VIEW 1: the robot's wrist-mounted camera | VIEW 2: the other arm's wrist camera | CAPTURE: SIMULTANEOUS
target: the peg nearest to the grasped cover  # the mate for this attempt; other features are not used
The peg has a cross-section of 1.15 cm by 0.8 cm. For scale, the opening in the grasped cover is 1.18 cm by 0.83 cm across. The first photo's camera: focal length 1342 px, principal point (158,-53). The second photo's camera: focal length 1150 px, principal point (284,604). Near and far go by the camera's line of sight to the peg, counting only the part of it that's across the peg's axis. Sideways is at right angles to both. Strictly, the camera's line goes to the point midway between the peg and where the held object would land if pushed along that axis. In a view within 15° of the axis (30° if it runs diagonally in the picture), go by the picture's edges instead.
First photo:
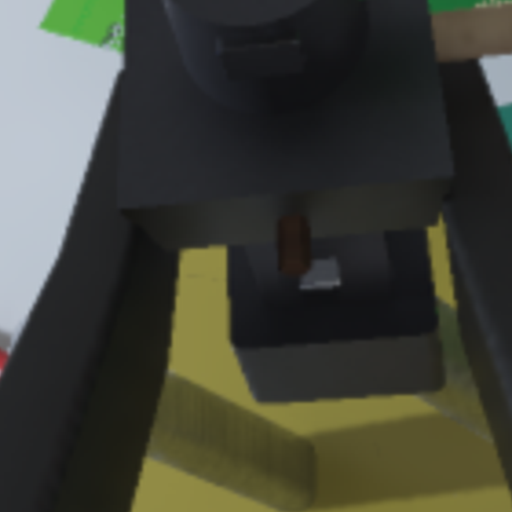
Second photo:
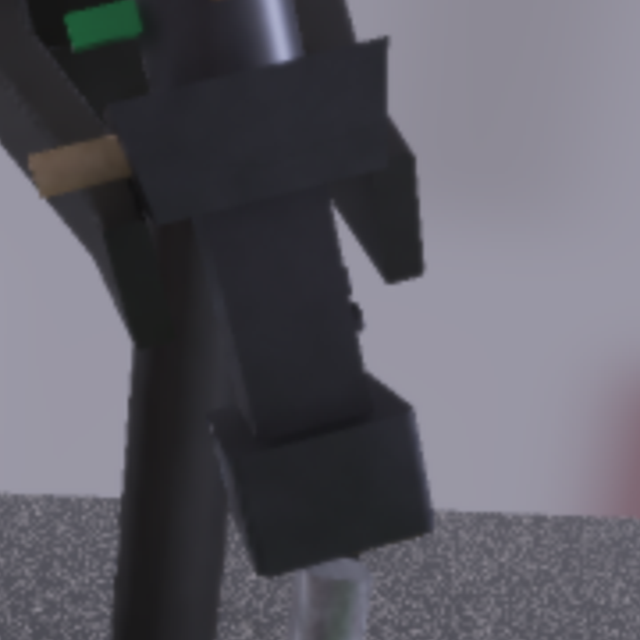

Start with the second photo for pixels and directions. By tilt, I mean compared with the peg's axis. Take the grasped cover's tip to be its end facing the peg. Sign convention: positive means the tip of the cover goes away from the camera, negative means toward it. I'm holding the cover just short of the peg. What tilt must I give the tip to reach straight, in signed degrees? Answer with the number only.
-10
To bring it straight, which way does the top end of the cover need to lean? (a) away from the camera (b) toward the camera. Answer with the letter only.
a
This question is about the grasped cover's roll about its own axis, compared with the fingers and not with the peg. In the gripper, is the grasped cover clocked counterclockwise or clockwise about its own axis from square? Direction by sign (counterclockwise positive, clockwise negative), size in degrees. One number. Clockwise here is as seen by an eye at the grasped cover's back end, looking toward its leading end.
0
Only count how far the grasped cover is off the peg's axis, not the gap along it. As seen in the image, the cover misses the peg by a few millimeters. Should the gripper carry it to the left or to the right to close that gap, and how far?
To the right, 1 mm
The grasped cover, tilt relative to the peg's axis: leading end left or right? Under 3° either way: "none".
Right
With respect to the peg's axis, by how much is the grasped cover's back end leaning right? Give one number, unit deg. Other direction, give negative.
-19
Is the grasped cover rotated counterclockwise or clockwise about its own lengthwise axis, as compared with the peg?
Counterclockwise
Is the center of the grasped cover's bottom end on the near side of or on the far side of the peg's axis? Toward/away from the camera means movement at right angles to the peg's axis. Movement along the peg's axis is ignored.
Far side
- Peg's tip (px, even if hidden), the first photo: (349,293)
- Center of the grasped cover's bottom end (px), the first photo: (340,293)
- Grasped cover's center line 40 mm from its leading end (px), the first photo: (284,71)
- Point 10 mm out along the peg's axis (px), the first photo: (305,263)
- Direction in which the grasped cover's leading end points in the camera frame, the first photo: [0.21, 0.65, 0.73]
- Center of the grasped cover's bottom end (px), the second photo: (328,524)
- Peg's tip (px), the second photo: (334,567)
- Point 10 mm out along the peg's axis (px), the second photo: (346,478)
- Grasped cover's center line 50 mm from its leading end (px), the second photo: (219,39)
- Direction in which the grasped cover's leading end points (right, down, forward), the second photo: [0.22, 0.89, 0.39]
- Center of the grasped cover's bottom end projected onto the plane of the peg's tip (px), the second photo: (322,562)
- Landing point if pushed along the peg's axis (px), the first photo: (359,306)
